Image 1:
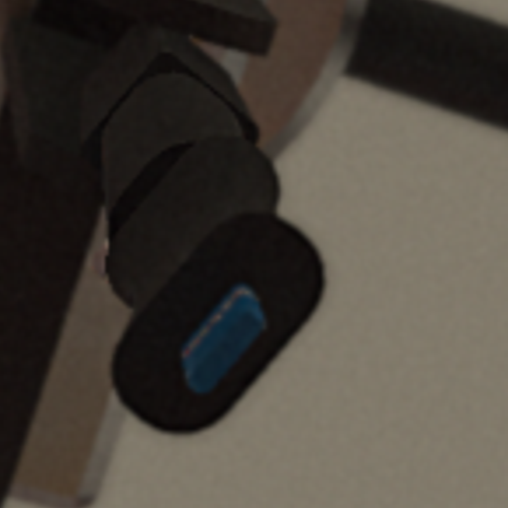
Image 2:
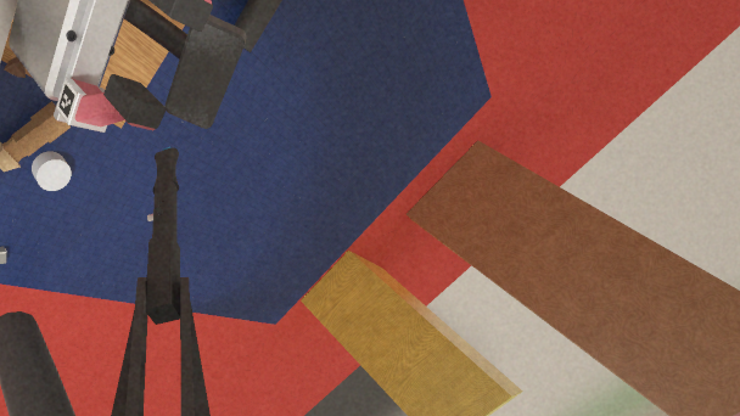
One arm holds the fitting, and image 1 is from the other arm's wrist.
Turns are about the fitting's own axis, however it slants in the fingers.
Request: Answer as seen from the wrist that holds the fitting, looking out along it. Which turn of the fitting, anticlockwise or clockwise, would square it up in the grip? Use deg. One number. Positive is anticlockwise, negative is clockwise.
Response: -22

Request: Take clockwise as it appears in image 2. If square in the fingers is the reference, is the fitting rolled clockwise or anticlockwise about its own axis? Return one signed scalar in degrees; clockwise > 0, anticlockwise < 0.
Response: -22

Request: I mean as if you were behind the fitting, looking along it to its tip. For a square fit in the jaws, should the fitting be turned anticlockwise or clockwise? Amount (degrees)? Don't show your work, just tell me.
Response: Clockwise, 22°

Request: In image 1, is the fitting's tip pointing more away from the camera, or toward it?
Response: Toward

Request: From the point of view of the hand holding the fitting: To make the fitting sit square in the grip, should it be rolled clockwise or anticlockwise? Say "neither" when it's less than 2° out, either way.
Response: Clockwise
